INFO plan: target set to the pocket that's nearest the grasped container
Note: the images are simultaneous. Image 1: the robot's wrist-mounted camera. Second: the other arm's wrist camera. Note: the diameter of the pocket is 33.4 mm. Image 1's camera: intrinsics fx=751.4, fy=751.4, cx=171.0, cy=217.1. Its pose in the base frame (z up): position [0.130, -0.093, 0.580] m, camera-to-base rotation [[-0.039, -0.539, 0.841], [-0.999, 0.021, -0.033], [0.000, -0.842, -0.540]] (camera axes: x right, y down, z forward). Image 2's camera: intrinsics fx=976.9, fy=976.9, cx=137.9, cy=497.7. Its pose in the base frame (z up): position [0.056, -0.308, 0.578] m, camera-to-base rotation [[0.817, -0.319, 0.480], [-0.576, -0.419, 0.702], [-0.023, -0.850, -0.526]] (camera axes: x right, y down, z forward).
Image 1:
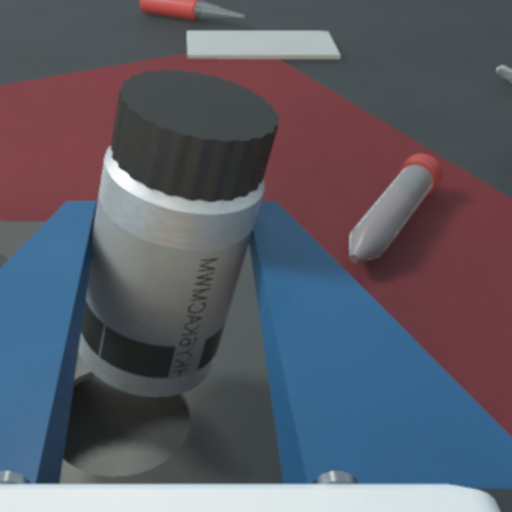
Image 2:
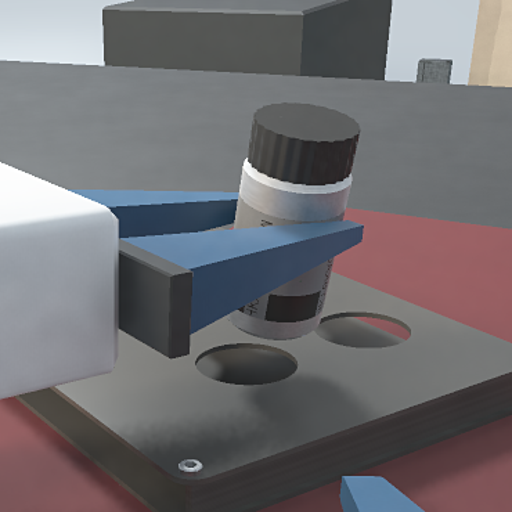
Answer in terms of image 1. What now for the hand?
Swing the grasped container's tail end 10° left, pivoting on its leading end. Shift the grasped container 7 mm left and 3 mm toward the camera. Then push it straight in.
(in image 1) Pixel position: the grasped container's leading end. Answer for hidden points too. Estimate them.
(144, 351)
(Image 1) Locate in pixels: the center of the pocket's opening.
(118, 416)
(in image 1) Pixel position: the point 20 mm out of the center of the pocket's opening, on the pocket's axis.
(115, 352)
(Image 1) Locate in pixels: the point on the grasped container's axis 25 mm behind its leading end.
(164, 262)
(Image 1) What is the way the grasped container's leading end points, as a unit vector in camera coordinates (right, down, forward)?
[-0.18, 0.83, 0.53]
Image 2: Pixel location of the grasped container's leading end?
(270, 317)
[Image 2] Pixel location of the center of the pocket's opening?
(246, 363)
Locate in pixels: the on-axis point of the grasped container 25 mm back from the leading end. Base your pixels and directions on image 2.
(283, 244)
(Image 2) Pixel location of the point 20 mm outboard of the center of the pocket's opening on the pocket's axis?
(248, 304)
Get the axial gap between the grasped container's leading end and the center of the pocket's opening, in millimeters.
17
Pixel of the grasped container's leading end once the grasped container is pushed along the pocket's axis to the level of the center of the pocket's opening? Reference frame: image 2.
(267, 366)
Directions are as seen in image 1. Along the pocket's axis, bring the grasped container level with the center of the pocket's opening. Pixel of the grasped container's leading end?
(146, 404)
